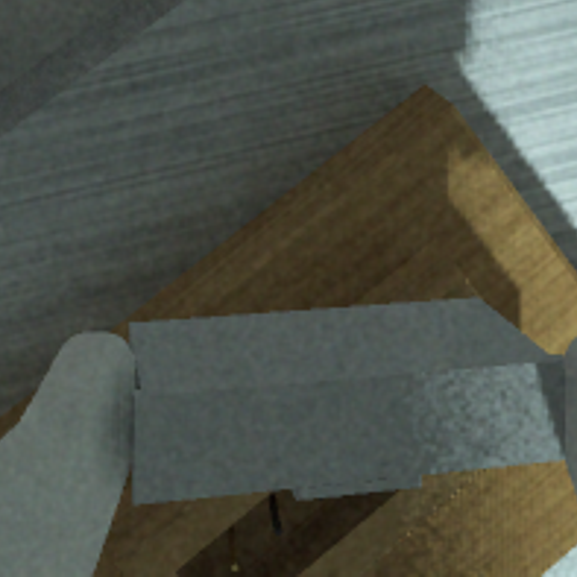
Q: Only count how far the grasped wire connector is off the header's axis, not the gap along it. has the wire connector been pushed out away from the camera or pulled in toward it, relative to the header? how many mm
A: pulled in toward the camera, 16.8 mm

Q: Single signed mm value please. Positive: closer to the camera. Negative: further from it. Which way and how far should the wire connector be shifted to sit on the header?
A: -16.8

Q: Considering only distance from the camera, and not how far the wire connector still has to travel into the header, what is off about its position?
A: It is too close to the camera

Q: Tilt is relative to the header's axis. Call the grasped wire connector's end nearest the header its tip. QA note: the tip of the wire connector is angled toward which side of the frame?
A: Left

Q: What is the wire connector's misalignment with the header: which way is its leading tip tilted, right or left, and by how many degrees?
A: Left, 5 degrees

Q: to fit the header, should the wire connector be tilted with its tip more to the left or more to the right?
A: right

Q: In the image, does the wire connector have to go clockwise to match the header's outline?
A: No.

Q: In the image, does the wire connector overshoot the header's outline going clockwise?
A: Yes.
